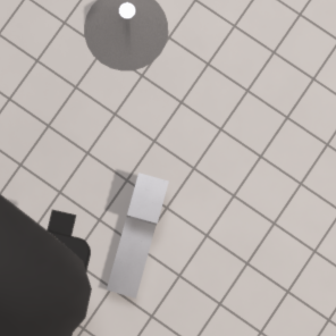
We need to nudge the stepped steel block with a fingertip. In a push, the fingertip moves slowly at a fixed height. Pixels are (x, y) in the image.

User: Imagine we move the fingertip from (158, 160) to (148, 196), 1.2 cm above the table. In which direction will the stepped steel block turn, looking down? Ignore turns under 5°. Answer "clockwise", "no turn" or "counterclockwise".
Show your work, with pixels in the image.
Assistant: In the image, it goes mostly down.
The center of mass is at (140, 222).
The push's line passes through the center of mass.
Pushing down, through the center of mass, slides it with almost no turn.
Answer: no turn
